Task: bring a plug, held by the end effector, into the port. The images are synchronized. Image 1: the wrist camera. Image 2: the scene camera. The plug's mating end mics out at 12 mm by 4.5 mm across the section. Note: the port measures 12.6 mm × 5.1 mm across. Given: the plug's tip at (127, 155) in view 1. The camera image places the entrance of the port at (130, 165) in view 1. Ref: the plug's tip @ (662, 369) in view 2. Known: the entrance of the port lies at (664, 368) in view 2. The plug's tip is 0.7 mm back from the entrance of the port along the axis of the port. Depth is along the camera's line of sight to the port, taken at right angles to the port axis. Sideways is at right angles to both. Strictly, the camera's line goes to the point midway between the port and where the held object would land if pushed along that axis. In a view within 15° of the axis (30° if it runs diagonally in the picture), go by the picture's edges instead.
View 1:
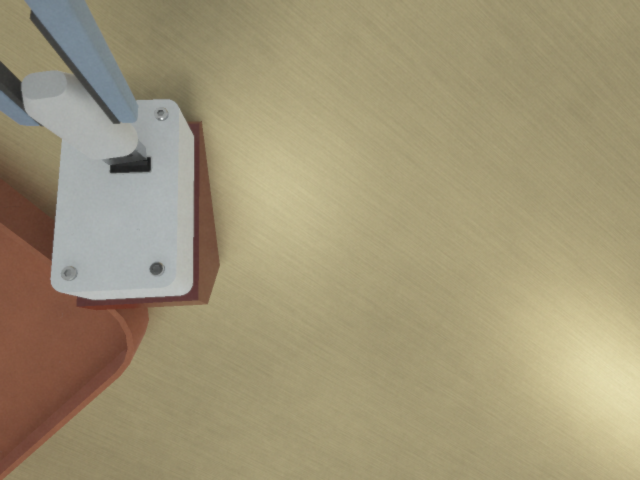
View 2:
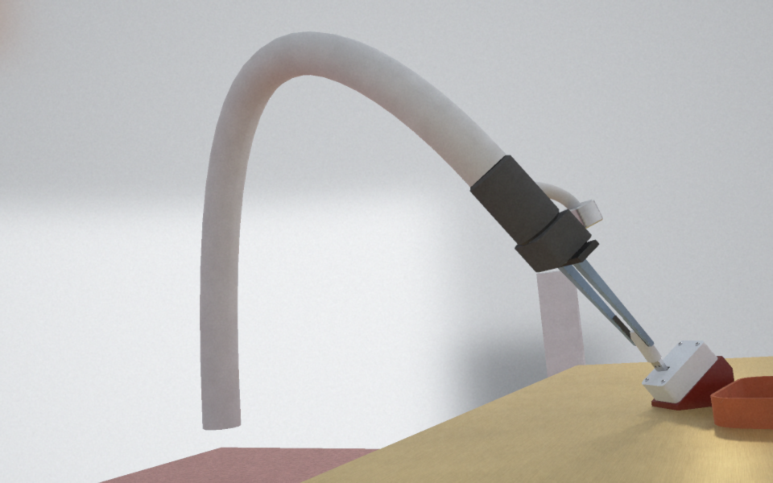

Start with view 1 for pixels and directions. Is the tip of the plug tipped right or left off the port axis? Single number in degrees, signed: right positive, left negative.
+3
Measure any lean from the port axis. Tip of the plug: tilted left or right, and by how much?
Right by 3°
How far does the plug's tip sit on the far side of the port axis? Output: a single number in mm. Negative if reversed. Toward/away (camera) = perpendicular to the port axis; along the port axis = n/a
+3
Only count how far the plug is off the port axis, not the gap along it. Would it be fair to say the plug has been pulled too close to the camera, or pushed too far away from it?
pushed
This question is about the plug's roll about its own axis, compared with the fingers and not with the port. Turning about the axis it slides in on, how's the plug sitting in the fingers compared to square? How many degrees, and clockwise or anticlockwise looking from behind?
6 degrees anticlockwise
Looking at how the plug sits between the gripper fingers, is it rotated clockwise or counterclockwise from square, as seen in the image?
Counterclockwise
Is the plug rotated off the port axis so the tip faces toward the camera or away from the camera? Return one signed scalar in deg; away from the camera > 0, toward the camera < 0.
+3
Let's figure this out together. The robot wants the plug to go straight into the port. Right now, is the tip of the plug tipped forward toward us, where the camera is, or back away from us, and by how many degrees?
Back away from us, 3 degrees.
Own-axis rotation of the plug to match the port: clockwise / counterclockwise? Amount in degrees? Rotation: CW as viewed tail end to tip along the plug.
Clockwise, 6°
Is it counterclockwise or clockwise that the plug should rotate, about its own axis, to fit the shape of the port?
Clockwise
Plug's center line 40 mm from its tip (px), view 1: (57, 96)
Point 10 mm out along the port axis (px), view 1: (117, 151)
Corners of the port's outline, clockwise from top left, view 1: (110, 158), (151, 156), (150, 171), (109, 173)
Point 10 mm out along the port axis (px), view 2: (657, 360)
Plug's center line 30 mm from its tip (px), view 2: (643, 343)
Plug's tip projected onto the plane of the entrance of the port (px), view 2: (663, 370)
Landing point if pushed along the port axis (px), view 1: (128, 156)
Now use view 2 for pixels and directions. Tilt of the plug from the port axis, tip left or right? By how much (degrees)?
Left, 4°
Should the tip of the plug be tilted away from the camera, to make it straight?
Yes
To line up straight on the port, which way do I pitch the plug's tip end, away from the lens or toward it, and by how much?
Away from the lens, 2°
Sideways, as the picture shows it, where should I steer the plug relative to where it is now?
Further right
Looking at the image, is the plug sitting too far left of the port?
Yes
